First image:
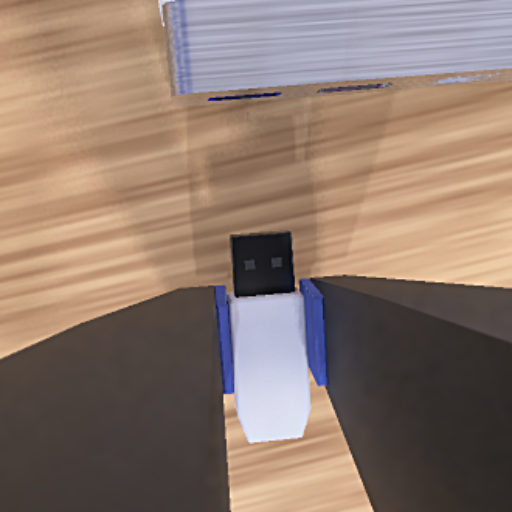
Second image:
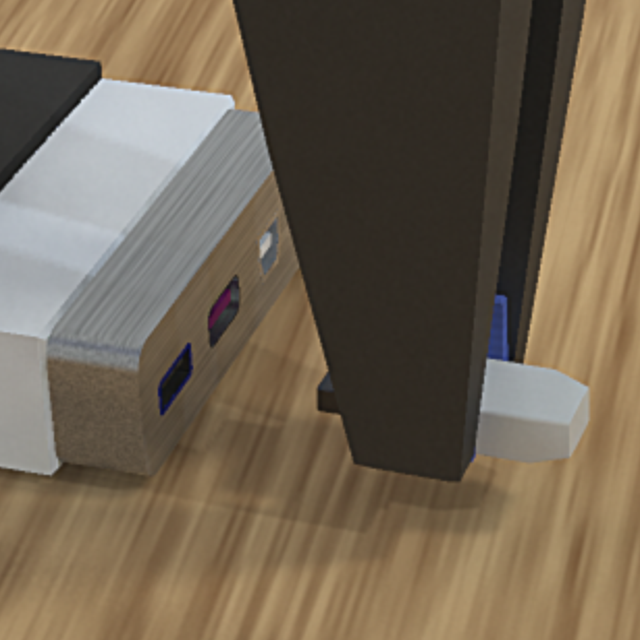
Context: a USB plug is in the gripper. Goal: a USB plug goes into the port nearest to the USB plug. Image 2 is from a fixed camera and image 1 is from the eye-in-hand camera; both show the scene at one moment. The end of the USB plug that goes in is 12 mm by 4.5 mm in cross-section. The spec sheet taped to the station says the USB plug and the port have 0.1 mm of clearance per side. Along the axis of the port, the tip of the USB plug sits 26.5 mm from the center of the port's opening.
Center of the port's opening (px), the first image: [244, 96]
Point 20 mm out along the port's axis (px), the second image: [291, 396]
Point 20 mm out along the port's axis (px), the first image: [253, 199]
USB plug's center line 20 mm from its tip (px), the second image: [448, 400]
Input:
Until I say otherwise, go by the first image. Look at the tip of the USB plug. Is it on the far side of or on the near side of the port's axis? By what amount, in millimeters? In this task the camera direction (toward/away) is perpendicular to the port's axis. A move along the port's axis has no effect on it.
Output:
Near side, 4 mm
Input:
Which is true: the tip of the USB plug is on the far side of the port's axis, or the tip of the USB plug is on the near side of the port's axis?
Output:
Near side
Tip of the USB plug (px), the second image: [329, 380]
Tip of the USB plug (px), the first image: [260, 233]
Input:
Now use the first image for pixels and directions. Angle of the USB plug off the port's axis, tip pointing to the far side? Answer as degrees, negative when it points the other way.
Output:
0
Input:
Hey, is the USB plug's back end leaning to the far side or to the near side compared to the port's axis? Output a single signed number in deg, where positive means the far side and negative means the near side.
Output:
0
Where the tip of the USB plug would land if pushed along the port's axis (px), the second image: [174, 356]
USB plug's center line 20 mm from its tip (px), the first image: [266, 332]
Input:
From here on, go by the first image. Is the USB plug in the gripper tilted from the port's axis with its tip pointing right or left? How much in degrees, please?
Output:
Right, 1 degree
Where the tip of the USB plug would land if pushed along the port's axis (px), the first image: [248, 94]
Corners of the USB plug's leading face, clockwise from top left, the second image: [341, 349], [342, 372], [316, 411], [315, 388]
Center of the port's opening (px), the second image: [175, 378]
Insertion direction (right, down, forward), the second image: [-0.96, -0.13, 0.25]
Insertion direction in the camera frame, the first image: [-0.09, -0.98, -0.17]
